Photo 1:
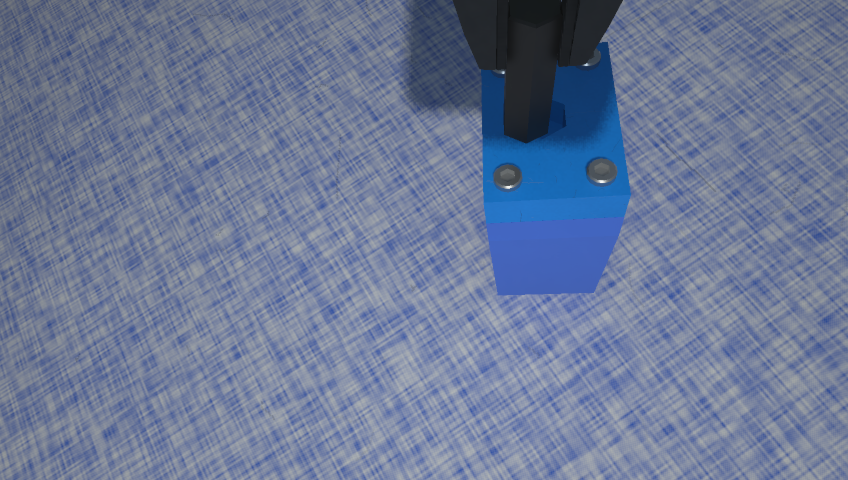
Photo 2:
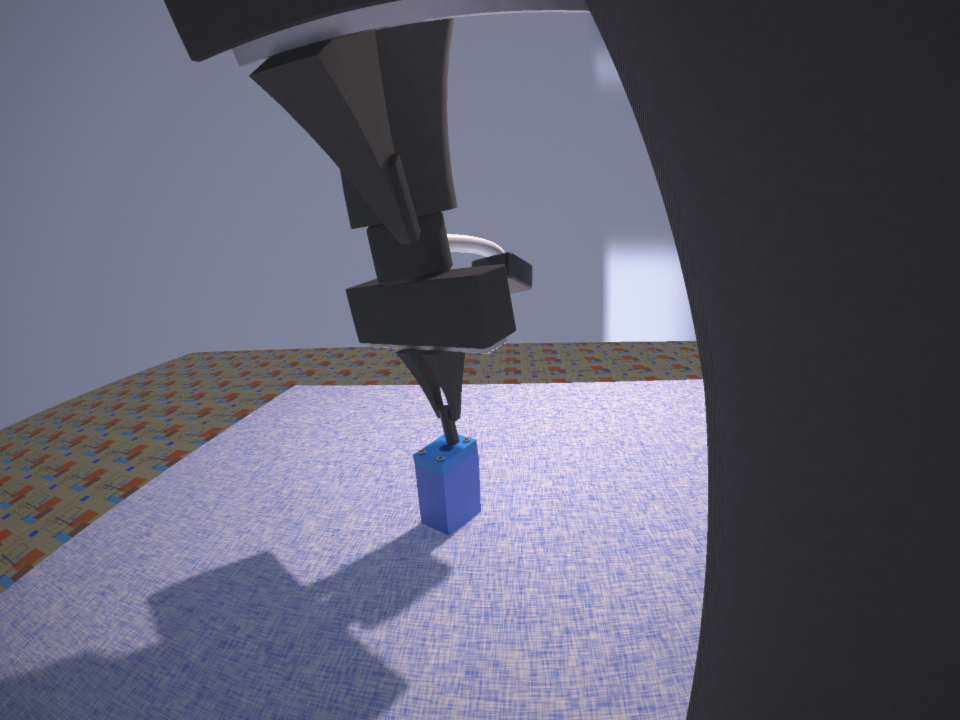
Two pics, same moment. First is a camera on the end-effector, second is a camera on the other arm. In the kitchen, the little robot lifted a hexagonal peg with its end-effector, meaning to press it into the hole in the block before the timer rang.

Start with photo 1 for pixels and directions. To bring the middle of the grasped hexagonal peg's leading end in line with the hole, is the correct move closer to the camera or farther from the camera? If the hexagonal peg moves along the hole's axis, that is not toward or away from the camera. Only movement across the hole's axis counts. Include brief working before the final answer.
Photo 1: tip at (525, 125), hole at (540, 116)
Photo 2: tip at (453, 442), hole at (446, 448)
Let g be the gap along the axis, d the offset away from photo 1's camera, and s the offset to the right in photo 1
s ≈ -3.5 mm
In photo 1 it looks -1.9 mm out along the axis: 0.62 g + 0.78 d + 0.02 s = -1.9
In photo 2 it looks 3.4 mm out along the axis: 0.87 g - 0.33 d + 0.37 s = 3.4
Solving: g = 3.5 mm, d = -5.1 mm
=> Farther
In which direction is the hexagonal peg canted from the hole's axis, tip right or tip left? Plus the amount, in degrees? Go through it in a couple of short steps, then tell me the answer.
Tip at (525, 125)
30 mm back along its center line: (533, 14)
If it were straight, that would be at (524, 21)
The difference has a component of 9.4 px right
At about 5.68 px/mm, that's 9.4 / 5.68 = 1.7 mm
Its back end leans asin(1.7 / 30) = 3° that way, so its tip points left
=> Left, 3 degrees
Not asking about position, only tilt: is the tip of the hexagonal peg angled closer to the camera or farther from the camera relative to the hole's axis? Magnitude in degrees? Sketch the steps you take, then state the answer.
If it were straight, the hexagonal peg would be seen about 38° from end-on
It's seen about 41° from end-on
Its back end leans 41 - 38 = 3° farther from the camera, so its tip points closer to the camera
=> Closer, 3 degrees
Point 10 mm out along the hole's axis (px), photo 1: (541, 87)
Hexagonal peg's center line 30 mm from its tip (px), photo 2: (445, 409)
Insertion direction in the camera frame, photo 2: [0.11, 0.94, 0.32]
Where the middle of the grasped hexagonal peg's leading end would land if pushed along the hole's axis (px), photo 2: (453, 446)
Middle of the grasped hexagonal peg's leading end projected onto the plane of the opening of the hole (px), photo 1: (525, 135)
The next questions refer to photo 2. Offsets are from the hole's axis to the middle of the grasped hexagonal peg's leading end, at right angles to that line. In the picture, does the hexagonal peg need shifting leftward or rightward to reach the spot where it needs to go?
It needs shifting leftward.
